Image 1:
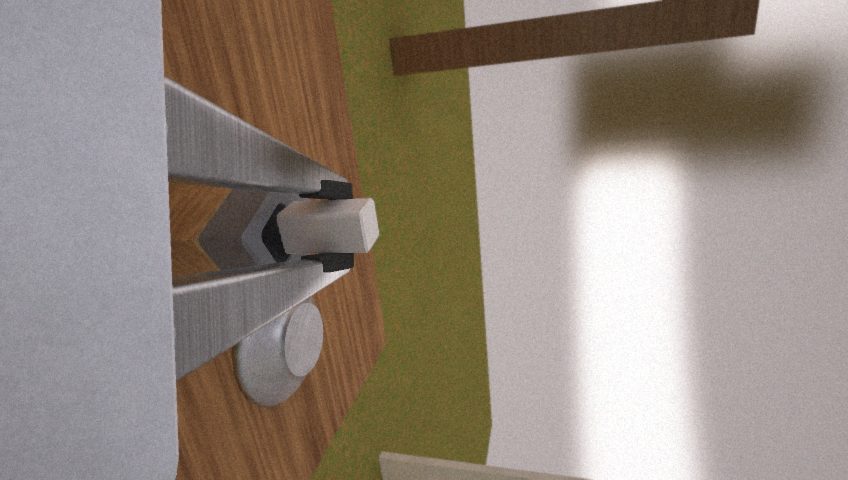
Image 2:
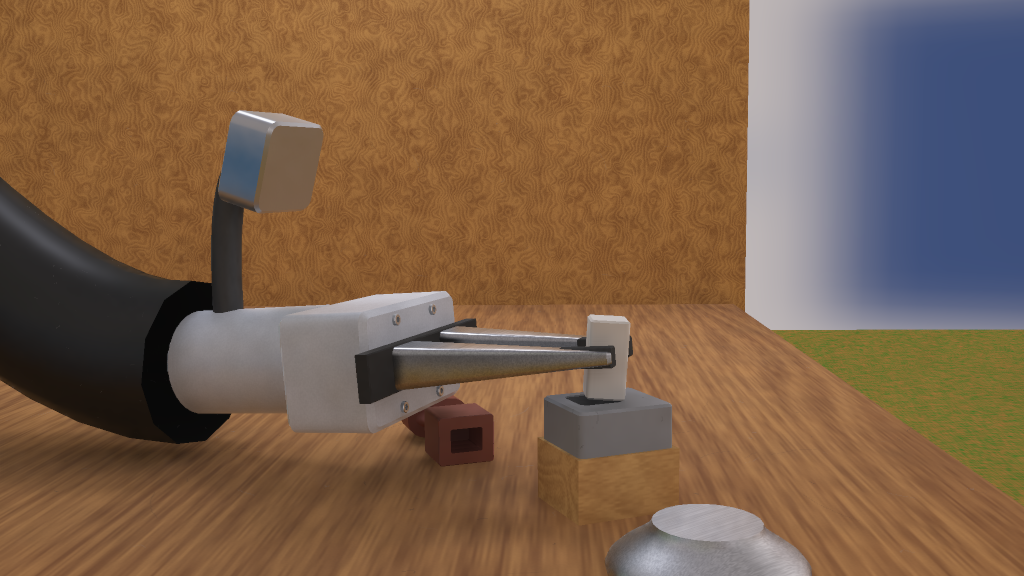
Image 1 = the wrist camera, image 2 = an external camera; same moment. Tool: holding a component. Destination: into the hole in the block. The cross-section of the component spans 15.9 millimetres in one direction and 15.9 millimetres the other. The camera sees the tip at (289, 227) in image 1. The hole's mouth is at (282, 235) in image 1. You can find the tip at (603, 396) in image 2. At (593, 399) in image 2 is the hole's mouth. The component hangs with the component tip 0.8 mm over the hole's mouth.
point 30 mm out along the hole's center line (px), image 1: (357, 234)
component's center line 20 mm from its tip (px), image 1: (339, 225)
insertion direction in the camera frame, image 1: [-0.96, 0.01, 0.27]
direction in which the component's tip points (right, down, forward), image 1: [-0.98, 0.02, 0.21]
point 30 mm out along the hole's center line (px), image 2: (593, 325)
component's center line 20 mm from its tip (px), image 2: (606, 347)
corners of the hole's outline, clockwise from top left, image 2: (563, 396), (602, 392), (623, 401), (582, 405)
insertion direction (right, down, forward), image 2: [0.01, 0.99, 0.11]
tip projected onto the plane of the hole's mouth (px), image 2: (603, 398)
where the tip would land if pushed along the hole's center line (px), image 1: (287, 227)
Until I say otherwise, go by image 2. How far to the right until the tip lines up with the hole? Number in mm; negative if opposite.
-4.2
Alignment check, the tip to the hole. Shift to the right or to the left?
left
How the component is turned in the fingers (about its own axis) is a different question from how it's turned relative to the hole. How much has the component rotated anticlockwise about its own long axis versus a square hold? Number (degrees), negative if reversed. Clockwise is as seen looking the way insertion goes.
23
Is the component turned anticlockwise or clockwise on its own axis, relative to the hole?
clockwise
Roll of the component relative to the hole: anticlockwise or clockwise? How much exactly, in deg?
21° clockwise
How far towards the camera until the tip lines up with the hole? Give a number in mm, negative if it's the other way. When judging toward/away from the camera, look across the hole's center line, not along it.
1.8
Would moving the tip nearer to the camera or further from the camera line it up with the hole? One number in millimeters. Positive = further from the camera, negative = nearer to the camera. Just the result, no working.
-1.8
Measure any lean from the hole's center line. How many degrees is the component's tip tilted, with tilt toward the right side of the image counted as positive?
-4°
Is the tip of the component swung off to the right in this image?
No.
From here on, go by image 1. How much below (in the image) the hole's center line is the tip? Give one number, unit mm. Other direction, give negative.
-3.0
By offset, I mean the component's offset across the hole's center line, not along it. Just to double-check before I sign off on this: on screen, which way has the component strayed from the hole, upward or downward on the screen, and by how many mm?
Upward, 3.0 mm
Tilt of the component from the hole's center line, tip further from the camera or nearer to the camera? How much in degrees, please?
4° nearer
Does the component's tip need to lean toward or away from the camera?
It needs to lean away from the camera.
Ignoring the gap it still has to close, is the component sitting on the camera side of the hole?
No
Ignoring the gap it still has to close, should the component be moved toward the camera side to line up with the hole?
Yes
